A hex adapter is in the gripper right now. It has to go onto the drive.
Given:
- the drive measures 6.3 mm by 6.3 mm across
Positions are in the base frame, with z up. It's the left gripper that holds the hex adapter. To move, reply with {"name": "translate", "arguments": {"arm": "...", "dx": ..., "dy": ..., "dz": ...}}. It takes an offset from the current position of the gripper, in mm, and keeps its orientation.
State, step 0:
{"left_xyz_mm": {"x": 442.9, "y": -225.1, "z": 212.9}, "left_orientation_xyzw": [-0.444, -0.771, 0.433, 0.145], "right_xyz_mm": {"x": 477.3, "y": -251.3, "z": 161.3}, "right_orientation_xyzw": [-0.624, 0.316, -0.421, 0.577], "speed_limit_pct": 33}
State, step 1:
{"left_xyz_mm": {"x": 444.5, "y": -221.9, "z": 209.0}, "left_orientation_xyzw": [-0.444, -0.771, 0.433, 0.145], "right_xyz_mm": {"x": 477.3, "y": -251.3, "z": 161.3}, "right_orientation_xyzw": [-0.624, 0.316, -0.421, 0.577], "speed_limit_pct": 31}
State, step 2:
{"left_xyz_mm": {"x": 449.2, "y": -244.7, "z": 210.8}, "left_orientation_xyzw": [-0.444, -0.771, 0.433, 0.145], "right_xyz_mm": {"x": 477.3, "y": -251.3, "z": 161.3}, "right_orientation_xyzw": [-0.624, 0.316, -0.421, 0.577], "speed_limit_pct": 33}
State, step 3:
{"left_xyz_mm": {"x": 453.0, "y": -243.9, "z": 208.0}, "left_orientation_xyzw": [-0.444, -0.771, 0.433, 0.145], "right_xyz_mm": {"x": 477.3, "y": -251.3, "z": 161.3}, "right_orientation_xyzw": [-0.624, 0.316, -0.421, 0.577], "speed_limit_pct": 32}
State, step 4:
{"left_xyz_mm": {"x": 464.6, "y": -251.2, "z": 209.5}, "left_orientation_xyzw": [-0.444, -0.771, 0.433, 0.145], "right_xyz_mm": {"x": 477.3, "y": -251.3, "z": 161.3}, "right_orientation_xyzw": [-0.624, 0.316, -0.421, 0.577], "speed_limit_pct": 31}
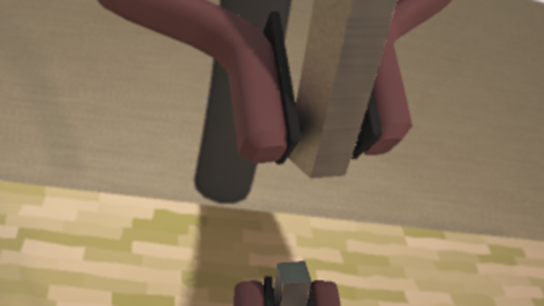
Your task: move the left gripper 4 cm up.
{"name": "translate", "arguments": {"arm": "left", "dx": 0.0, "dy": 0.0, "dz": 40.0}}

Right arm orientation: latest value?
[-0.624, 0.316, -0.421, 0.577]

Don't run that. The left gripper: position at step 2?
{"x": 449.2, "y": -244.7, "z": 210.8}
